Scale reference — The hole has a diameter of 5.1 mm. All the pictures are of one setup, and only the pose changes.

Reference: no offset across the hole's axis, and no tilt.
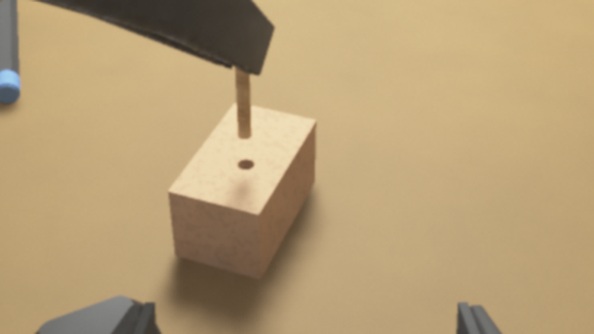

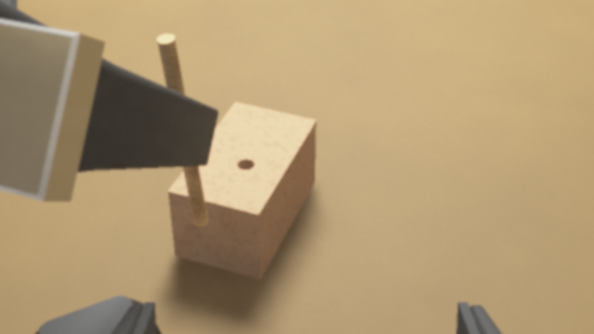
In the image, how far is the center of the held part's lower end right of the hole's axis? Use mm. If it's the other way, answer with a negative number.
-13
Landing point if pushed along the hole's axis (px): [201, 229]
